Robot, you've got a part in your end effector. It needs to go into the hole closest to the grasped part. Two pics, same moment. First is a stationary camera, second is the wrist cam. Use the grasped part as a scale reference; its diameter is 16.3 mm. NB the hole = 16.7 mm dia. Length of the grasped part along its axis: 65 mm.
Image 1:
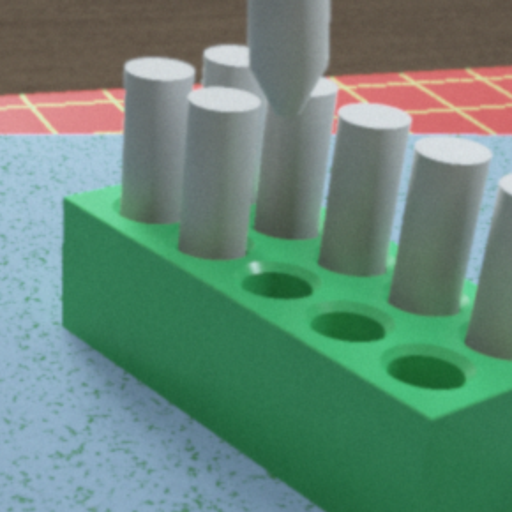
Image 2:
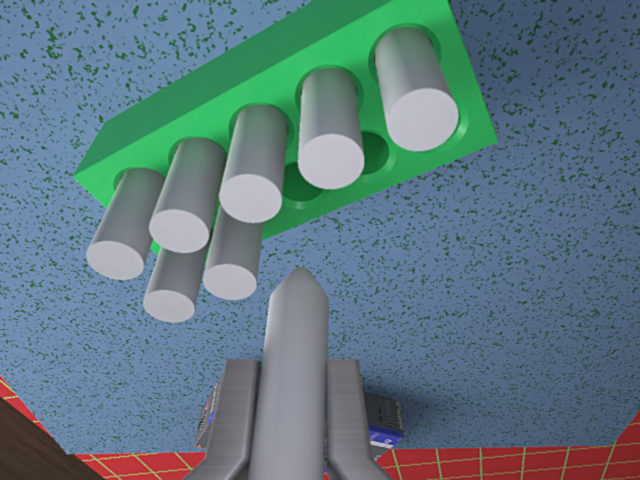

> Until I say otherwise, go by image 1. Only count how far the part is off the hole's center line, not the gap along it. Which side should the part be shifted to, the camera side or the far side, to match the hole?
The far side, 1.9 mm.

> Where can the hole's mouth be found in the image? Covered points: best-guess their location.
[277, 280]

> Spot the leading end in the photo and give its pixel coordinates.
[287, 113]

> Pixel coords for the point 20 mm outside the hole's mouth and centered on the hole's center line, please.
[287, 194]

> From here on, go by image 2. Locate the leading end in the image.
[301, 272]

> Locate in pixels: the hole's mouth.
[300, 185]

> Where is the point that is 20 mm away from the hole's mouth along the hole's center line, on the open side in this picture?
[298, 225]

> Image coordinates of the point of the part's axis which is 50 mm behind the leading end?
[288, 452]

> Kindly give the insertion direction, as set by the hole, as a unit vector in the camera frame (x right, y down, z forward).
[0.00, -0.68, 0.73]

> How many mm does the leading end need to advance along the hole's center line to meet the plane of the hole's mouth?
37.8 mm

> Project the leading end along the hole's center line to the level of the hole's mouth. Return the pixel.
[304, 191]

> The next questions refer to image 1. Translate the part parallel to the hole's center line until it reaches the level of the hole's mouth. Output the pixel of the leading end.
[268, 282]

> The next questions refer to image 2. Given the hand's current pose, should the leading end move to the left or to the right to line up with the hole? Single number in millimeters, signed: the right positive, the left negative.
-1.5
